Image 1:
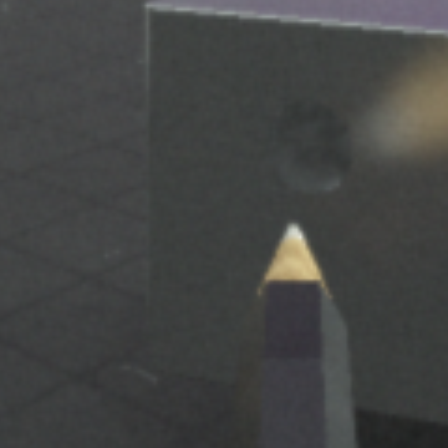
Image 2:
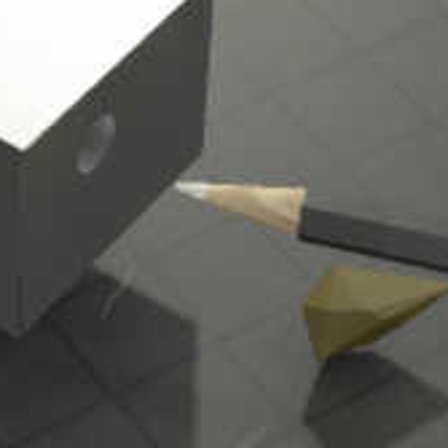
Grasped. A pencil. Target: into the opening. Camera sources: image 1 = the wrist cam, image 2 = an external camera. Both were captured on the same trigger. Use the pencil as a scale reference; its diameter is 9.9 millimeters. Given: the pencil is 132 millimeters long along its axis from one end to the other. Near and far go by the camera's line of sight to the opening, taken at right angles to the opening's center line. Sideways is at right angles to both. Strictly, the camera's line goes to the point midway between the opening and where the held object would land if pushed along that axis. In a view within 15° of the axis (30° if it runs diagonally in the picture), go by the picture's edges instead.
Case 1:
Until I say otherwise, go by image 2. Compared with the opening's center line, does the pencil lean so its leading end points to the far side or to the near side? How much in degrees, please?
Near side, 13°

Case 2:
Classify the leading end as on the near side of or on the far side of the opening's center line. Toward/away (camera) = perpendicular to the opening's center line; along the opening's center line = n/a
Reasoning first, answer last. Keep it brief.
Image 2: leading end at [176, 186], opening at [96, 144]
Image 1: leading end at [293, 230], opening at [309, 147]
Let g be the gap along the axis, d the offset away from image 2's camera, and s the offset downward in image 2
s ≈ -0.1 mm
In image 2 it looks 15.9 mm out along the axis: 0.92 g + 0.4 d = 15.9
In image 1 it looks 5.1 mm across the axis (down is positive): 0.99 d - 0.1 s = 5.1
Solving: g = 15.0 mm, d = 5.1 mm
Answer: Far side

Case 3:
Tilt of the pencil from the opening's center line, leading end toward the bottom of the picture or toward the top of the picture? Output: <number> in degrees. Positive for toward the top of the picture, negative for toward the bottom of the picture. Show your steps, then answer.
Leading end at [176, 186]
30 mm back along its center line: [342, 222]
If it were straight, that would be at [320, 262]
The difference has a component of 46.0 px toward the top of the picture
At about 5.84 px/mm, that's 46.0 / 5.84 = 7.9 mm
Its tail end leans asin(7.9 / 30) = 15° that way, so its leading end points toward the bottom of the picture
Answer: -15
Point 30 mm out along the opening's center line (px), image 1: [211, 243]
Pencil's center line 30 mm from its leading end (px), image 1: [293, 362]
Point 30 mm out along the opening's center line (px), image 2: [237, 218]
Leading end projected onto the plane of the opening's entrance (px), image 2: [106, 149]
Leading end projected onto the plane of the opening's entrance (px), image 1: [335, 182]

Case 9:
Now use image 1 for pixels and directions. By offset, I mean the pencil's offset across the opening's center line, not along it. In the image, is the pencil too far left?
No

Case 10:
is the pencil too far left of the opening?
no
